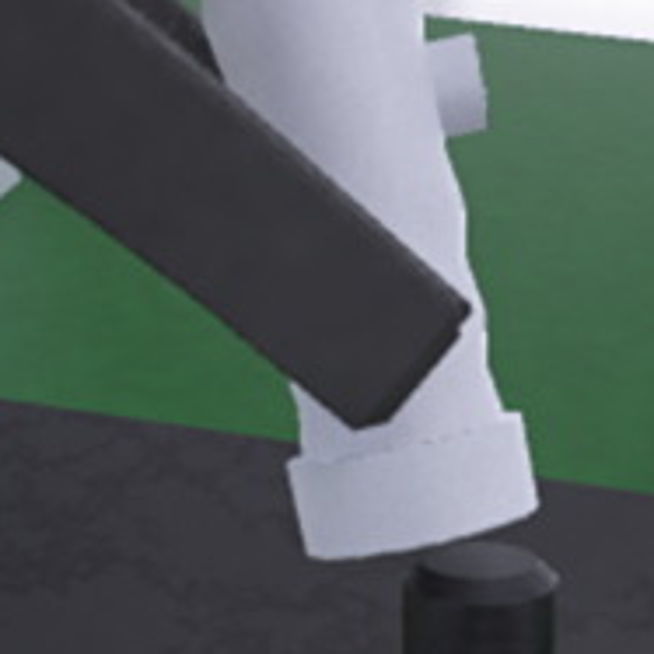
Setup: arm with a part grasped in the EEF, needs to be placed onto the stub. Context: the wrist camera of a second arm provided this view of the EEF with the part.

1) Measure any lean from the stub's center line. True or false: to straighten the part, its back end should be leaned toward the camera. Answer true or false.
true
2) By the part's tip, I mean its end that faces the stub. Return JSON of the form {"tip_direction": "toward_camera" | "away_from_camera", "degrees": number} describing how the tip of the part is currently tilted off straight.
{"tip_direction": "toward_camera", "degrees": 8}
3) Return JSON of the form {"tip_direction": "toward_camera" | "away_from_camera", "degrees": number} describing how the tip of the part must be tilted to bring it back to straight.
{"tip_direction": "away_from_camera", "degrees": 8}
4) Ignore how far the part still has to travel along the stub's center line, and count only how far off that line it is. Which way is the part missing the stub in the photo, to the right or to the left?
It's missing it to the left.
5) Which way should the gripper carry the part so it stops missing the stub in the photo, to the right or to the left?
It should carry it to the right.
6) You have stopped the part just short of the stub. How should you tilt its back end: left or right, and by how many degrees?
Right, 12°
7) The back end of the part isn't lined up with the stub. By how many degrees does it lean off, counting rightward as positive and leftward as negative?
-12°
